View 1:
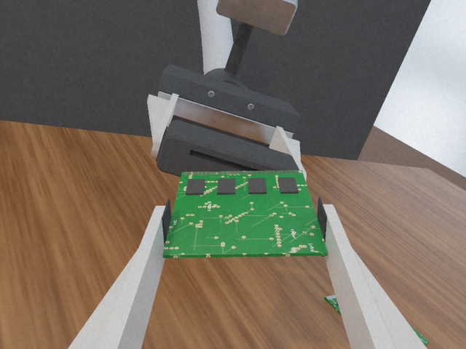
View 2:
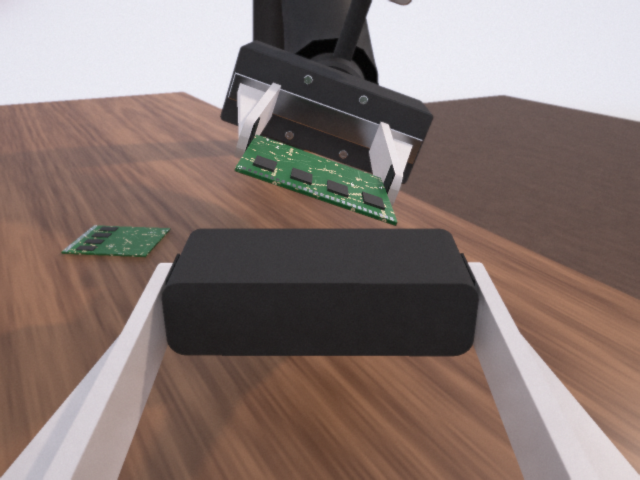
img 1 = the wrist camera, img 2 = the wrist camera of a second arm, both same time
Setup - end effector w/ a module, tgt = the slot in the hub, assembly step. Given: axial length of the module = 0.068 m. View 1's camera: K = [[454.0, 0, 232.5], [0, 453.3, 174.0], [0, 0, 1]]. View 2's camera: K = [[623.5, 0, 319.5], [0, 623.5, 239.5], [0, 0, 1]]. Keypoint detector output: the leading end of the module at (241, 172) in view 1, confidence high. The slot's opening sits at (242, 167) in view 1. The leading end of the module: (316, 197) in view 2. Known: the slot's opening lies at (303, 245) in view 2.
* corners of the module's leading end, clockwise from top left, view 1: (183, 171), (300, 169), (299, 172), (184, 174)
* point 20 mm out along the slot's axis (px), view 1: (244, 180)
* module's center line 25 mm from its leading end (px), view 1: (242, 196)
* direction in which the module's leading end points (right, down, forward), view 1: [0.00, -0.44, 0.90]
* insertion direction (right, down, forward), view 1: [-0.03, -0.34, 0.94]
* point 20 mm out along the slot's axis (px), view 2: (305, 219)
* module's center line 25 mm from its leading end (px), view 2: (317, 180)
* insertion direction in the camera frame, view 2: [-0.01, 0.43, -0.90]
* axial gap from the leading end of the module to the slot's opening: 26 mm
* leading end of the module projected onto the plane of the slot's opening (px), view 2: (316, 228)
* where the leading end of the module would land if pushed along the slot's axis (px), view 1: (239, 156)
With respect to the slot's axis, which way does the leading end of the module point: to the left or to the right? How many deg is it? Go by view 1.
3° right
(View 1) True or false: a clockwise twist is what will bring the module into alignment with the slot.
True
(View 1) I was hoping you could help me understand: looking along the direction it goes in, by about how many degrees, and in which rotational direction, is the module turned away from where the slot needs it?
19° counterclockwise
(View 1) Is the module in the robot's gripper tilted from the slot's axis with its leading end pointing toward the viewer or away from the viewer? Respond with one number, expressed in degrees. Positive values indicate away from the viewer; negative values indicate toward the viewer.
-6
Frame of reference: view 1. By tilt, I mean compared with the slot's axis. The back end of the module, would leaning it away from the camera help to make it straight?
No
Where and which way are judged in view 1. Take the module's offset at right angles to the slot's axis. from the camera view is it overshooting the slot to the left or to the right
to the left
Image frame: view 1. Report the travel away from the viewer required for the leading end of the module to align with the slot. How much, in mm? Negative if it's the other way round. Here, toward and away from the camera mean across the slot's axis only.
7
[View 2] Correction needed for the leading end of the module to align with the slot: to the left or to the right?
left
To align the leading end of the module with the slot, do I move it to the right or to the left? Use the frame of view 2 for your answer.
left
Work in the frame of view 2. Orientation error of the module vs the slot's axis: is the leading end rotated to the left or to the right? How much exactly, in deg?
0°
